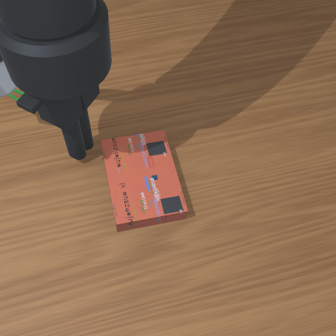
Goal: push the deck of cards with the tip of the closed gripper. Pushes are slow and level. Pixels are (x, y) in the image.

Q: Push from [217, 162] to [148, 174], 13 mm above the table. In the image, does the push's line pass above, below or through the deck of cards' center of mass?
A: Through it

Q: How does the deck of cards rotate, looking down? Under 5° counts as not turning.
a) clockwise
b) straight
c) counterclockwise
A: b
